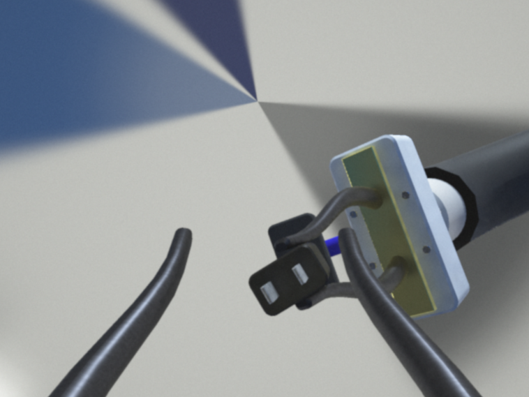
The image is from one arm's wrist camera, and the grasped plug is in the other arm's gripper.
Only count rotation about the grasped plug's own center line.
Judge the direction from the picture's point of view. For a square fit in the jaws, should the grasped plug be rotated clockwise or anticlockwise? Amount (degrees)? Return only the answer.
12° clockwise
